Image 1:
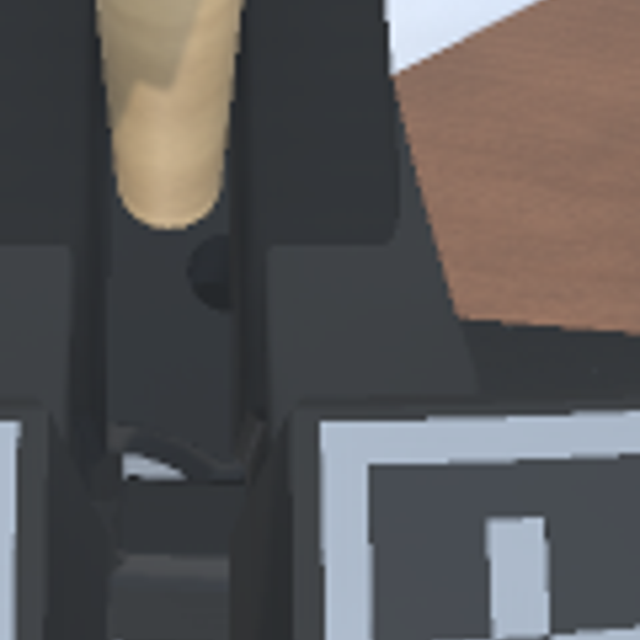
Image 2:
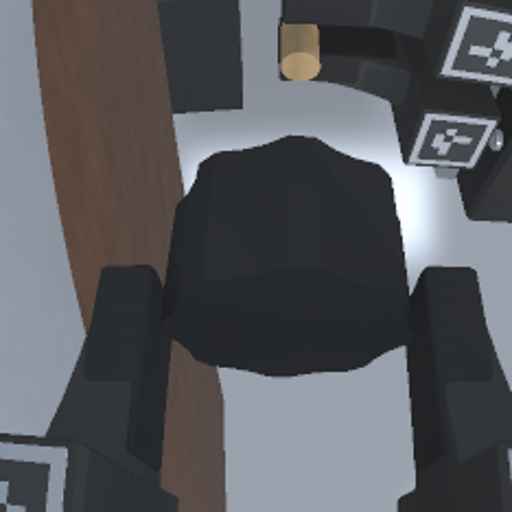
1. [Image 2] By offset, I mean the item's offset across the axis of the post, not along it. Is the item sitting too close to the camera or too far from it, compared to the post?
Too far
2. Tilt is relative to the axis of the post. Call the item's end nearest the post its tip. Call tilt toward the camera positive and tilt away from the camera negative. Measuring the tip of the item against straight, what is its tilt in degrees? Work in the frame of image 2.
-3°
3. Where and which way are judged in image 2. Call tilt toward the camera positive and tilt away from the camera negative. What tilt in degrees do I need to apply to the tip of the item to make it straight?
+3°
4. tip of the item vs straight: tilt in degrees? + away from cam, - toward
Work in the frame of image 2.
+3°
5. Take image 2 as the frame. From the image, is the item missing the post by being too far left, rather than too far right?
Yes
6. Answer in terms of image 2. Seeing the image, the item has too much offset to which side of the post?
The left
